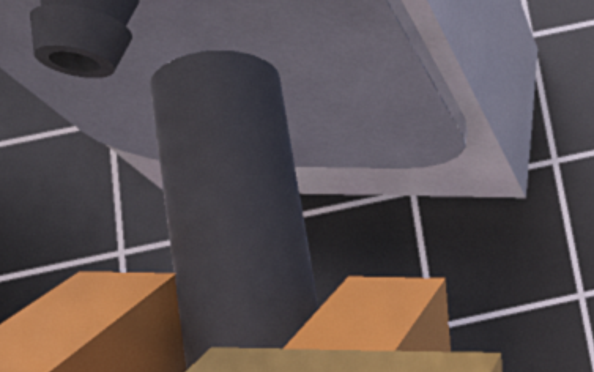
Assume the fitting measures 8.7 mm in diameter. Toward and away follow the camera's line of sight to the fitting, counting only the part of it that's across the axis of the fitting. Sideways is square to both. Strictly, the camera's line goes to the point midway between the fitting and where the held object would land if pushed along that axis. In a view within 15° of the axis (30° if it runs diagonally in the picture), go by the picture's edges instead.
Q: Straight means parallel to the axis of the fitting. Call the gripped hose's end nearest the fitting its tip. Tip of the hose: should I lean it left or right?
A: Right.
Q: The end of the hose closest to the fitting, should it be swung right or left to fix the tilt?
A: It should be swung right.
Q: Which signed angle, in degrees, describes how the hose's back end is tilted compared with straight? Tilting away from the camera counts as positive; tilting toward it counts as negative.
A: -9°
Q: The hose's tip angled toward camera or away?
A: away
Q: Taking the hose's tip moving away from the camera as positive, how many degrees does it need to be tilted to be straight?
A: -9°
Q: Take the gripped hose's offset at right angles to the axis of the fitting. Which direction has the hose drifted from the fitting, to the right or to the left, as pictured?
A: It has drifted to the right.
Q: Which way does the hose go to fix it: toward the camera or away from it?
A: Away from the camera, 6.6 mm.
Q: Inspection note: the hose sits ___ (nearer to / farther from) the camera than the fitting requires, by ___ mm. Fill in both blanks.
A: Nearer to, 6.6 mm
